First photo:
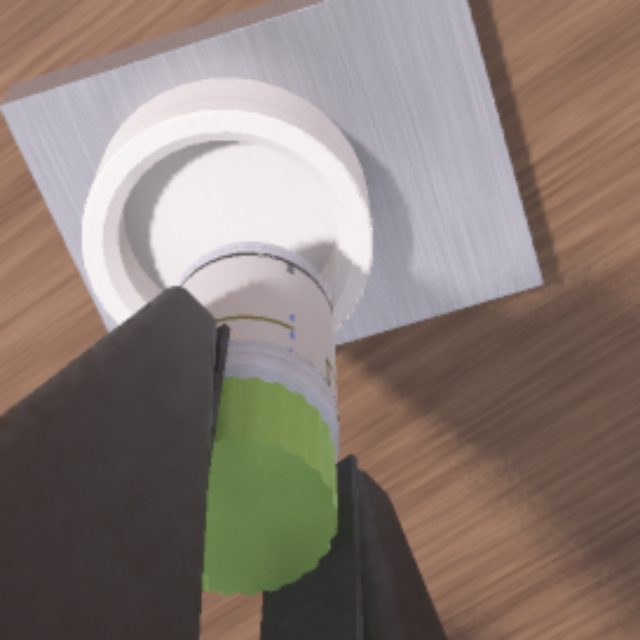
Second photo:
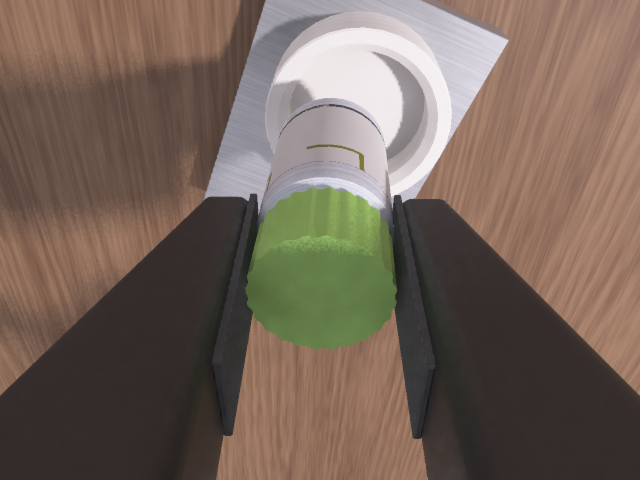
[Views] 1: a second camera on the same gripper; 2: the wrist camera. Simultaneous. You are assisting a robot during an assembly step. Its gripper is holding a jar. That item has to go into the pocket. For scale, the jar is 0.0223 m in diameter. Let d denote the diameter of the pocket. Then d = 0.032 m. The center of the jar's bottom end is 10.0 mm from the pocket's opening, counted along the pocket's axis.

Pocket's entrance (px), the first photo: [228, 249]
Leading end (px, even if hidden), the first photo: [252, 307]
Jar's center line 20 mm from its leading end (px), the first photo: [247, 382]
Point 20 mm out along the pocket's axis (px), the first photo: [221, 316]
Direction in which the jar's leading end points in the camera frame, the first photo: [-0.06, -0.50, 0.86]
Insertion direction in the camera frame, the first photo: [-0.06, -0.50, 0.87]
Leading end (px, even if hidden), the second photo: [331, 145]
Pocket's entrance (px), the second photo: [357, 125]
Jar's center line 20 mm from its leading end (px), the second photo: [328, 194]
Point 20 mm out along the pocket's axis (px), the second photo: [358, 167]
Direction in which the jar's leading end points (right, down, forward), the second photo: [0.05, -0.59, 0.81]
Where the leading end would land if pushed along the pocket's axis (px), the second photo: [332, 125]
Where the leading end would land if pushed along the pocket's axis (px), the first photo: [254, 274]
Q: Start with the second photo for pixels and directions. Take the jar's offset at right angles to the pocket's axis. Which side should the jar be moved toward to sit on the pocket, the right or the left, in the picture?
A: right
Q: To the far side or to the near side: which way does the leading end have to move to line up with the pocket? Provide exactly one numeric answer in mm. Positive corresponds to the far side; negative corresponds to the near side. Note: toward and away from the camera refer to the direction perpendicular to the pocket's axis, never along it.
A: 0
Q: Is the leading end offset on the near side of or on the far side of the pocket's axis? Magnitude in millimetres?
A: 0 mm
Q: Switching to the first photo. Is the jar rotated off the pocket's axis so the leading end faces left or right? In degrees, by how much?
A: 0 degrees
